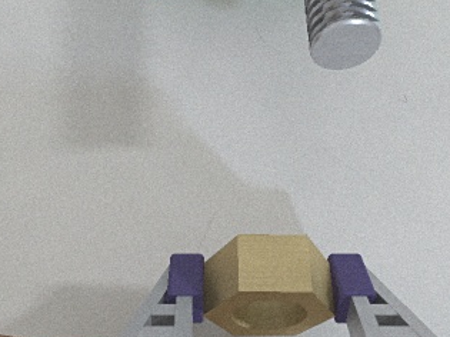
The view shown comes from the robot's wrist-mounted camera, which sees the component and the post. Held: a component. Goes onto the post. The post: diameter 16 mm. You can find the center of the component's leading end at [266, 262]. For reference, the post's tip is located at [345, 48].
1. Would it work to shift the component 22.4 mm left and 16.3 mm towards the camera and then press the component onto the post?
No. That move goes the wrong way. Tilt the component's tail end 10° away from the camera, pivoting on its leading end. Shift the component 22.4 mm right and 16.3 mm towards the camera. Then slide it straight on.
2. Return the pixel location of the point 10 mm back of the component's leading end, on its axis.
[268, 301]
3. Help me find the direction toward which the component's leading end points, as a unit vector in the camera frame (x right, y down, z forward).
[0.01, -0.90, 0.44]
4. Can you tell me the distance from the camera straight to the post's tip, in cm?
13.2 cm
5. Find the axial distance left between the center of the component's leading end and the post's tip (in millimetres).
41.9 mm
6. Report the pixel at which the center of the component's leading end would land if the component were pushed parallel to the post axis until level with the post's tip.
[254, 107]
